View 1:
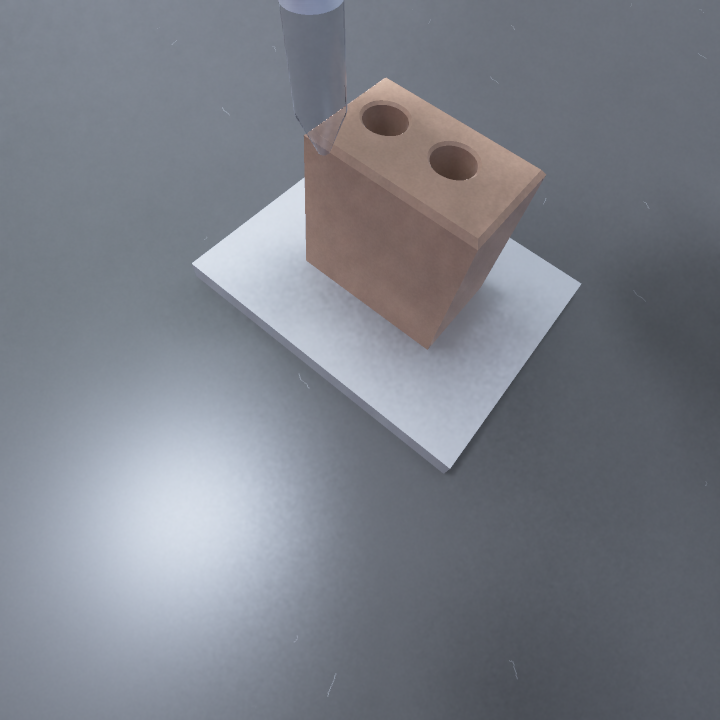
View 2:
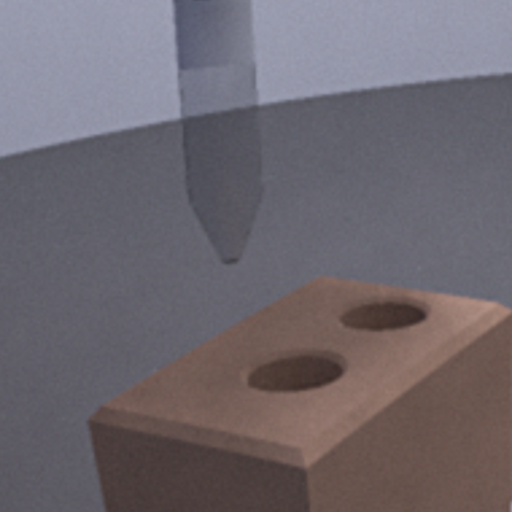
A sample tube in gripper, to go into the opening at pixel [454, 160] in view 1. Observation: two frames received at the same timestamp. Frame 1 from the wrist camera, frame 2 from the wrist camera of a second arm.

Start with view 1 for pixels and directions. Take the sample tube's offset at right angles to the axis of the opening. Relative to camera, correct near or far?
Far
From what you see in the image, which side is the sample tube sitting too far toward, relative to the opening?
The left
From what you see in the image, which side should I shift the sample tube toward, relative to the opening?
The right
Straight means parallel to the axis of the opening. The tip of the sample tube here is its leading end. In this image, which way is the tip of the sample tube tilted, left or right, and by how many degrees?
Right, 5 degrees
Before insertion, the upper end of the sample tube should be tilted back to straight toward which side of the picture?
Right
